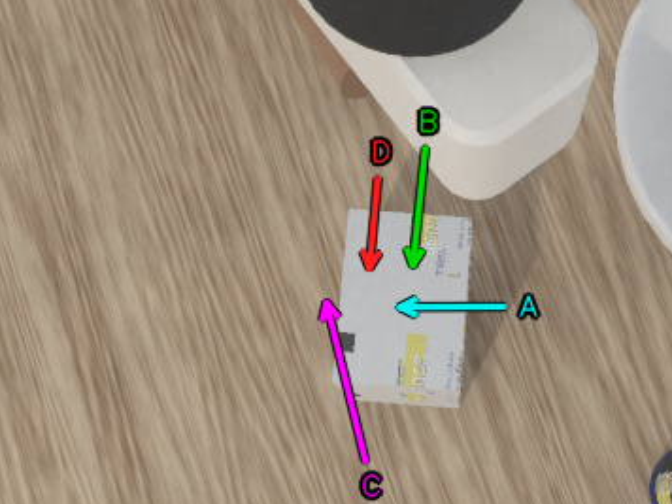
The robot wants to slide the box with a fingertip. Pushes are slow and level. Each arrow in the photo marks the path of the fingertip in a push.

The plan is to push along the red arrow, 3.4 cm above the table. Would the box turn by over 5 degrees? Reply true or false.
true
